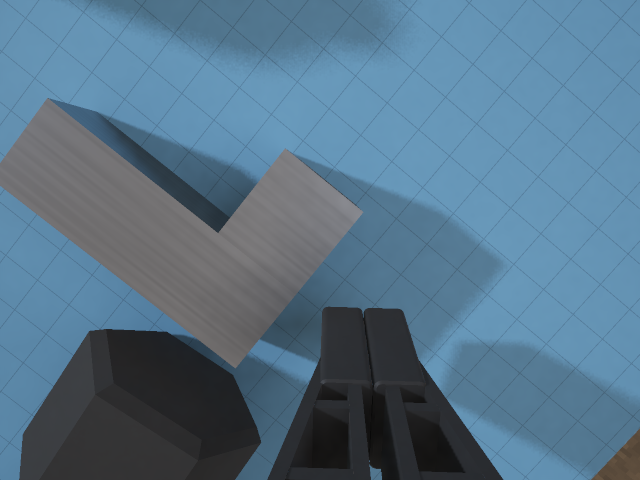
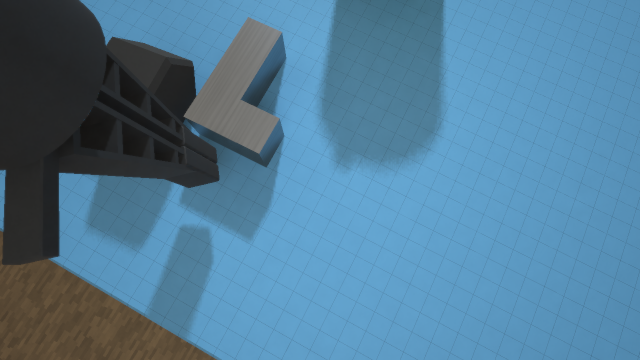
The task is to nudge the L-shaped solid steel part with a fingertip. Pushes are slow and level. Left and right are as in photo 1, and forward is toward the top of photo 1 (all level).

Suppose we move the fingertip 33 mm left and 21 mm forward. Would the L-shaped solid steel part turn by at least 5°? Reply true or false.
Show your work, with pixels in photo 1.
The push goes from (361, 343) to (236, 262).
In photo 1, it goes mostly left.
The center of mass is at (195, 227). Projected to the push's height, it's at (185, 231).
The push's line passes through the center of mass.
Pushing left, through the center of mass, slides it with almost no turn.
Answer: false
